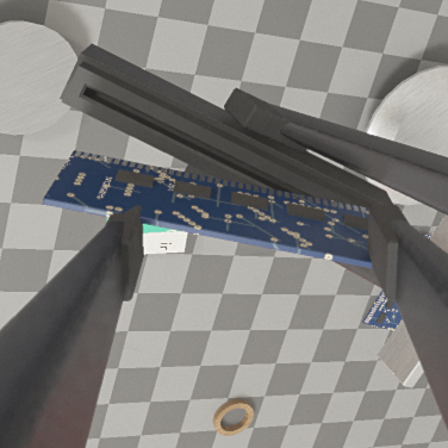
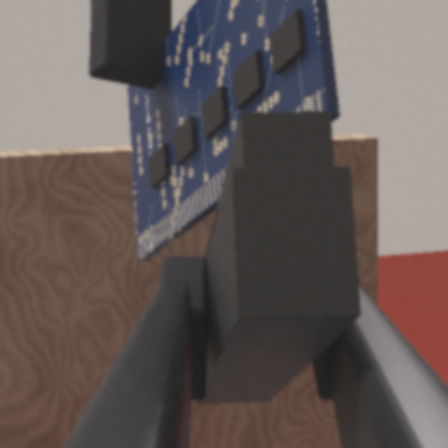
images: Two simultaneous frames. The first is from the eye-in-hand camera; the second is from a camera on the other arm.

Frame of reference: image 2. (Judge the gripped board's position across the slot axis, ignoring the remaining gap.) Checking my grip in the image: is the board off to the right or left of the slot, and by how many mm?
Left, 4.6 mm
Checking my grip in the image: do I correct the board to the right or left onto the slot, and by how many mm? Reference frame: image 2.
Right, 4.6 mm
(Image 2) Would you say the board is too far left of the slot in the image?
Yes
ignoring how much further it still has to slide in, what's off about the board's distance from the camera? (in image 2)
it's too close
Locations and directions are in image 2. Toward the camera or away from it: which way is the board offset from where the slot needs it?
Toward
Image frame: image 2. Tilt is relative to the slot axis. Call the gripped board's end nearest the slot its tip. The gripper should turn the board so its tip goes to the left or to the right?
So the tip goes to the left.
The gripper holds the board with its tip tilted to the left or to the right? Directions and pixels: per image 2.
The tip is tilted to the right.
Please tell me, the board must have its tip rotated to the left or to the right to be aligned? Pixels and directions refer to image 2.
To the left.
